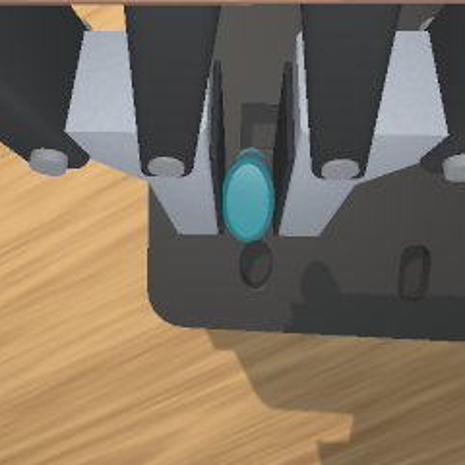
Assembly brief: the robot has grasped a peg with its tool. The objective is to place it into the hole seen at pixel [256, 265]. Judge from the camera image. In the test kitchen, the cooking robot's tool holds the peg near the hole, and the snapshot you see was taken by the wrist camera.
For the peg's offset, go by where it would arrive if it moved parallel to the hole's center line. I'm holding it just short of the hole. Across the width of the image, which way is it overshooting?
To the left.
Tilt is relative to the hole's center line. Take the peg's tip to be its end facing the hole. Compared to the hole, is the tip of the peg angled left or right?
Right.
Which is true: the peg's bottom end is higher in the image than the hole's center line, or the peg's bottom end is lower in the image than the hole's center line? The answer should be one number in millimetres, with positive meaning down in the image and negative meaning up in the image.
-31.5
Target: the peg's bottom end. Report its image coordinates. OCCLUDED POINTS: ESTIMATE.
(250, 180)
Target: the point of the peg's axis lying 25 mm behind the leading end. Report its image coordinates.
(248, 198)
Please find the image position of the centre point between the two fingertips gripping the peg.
(248, 196)
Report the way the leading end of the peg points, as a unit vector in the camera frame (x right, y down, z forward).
[0.08, -0.17, 0.98]
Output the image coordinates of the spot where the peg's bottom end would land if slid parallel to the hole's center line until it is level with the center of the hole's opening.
(249, 166)
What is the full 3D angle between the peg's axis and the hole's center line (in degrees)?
2 degrees
